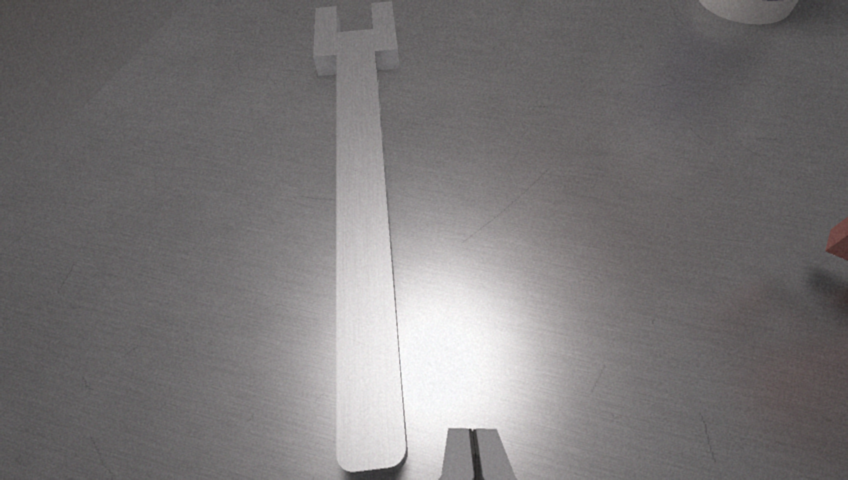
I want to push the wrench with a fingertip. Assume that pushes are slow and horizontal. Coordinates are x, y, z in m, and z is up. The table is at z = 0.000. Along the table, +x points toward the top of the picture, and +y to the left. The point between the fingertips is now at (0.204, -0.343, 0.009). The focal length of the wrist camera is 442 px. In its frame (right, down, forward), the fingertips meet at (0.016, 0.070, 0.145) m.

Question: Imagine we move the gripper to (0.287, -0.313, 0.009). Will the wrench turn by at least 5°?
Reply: No.

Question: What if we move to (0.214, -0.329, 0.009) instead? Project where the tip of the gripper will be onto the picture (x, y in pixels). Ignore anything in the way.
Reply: (427, 419)
